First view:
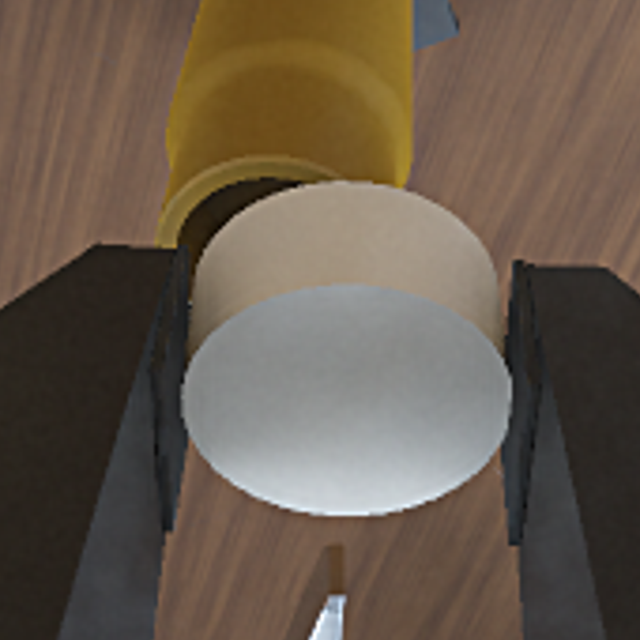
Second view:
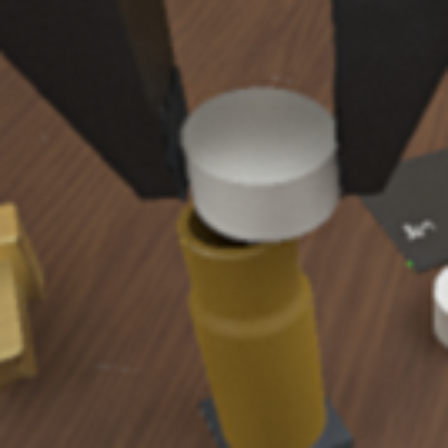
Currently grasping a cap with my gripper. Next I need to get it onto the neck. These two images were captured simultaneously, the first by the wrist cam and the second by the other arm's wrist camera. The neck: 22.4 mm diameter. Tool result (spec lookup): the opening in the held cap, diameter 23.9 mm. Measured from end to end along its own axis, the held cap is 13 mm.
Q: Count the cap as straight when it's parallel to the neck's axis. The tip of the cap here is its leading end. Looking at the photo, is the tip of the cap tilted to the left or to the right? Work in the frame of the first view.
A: To the left.
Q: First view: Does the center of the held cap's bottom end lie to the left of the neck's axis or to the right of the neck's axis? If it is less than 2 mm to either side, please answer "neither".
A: Right
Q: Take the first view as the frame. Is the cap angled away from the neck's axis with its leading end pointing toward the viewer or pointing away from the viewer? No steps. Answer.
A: Toward
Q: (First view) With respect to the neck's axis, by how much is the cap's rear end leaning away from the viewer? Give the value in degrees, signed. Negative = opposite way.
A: 5
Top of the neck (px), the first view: (274, 262)
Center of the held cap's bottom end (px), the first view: (345, 301)
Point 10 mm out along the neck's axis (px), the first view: (266, 328)
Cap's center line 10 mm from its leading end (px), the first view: (347, 380)
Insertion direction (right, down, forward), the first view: [-0.07, -0.43, 0.90]
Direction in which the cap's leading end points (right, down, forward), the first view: [-0.10, -0.50, 0.86]
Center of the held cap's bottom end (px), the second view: (267, 192)
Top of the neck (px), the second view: (235, 219)
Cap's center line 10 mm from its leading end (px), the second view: (262, 149)
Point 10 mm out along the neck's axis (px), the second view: (227, 175)
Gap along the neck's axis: 5.9 mm
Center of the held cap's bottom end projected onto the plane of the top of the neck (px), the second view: (271, 217)
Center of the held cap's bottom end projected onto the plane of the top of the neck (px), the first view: (347, 263)
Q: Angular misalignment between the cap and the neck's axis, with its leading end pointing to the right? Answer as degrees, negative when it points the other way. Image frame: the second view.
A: -2
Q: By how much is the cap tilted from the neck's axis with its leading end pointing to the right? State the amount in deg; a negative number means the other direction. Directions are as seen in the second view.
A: -2
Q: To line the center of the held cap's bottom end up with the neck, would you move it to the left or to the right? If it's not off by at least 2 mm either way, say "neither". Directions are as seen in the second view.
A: Left
